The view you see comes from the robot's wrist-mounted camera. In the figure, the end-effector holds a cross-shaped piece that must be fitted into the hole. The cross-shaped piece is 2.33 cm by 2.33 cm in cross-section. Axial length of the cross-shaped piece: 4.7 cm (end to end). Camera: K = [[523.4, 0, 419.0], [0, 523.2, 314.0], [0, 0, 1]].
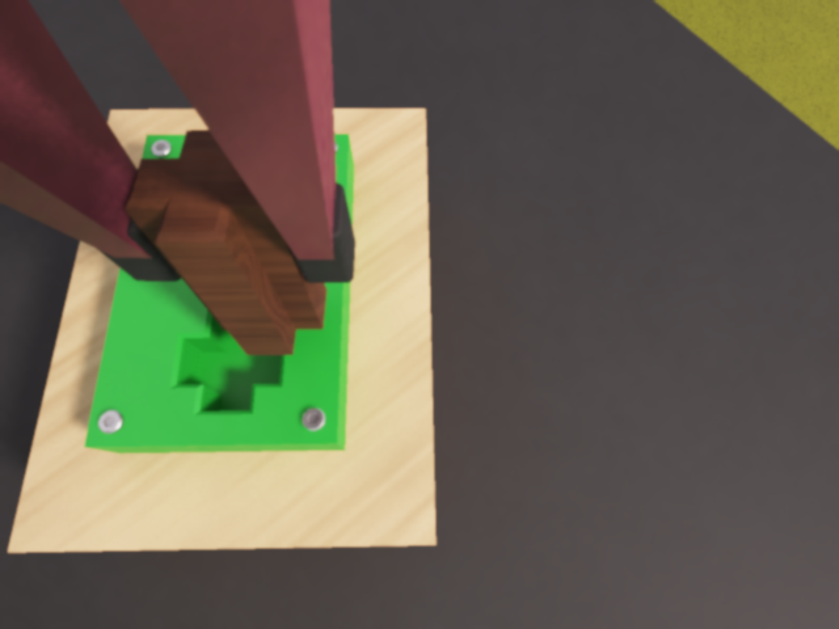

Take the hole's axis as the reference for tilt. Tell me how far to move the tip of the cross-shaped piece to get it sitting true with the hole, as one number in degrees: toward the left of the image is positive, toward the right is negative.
2°
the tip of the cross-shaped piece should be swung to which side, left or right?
left
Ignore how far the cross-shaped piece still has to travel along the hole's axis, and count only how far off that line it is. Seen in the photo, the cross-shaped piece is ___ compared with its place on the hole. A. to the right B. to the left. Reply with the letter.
A
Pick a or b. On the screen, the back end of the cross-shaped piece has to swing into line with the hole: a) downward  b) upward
a
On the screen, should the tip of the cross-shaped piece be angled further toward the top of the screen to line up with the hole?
Yes
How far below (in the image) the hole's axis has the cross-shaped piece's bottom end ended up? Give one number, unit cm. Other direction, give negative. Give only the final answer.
-1.10
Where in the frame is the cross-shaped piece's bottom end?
(277, 311)
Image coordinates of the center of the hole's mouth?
(229, 359)
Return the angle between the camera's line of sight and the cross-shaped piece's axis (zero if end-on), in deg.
31
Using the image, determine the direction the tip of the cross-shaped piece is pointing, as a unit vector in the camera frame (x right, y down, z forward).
[0.02, 0.45, 0.89]
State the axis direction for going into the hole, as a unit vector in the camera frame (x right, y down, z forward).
[-0.01, 0.34, 0.94]
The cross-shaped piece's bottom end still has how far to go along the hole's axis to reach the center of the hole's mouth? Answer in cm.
0.33 cm
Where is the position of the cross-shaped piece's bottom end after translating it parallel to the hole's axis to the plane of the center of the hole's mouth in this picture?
(281, 316)
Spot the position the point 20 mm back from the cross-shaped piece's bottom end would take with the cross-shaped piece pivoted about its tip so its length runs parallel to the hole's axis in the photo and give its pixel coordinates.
(254, 278)
